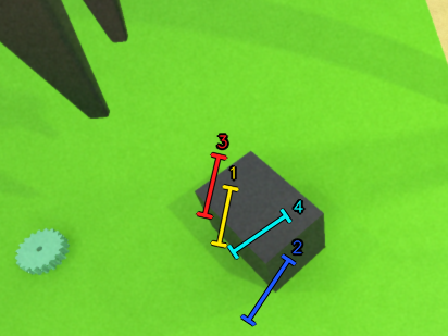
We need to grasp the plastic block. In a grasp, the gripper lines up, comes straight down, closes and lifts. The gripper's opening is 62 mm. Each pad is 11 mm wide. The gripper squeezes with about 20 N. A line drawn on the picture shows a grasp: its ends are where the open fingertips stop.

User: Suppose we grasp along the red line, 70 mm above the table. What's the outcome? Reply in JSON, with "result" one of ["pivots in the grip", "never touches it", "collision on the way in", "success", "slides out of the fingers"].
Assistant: {"result": "never touches it"}
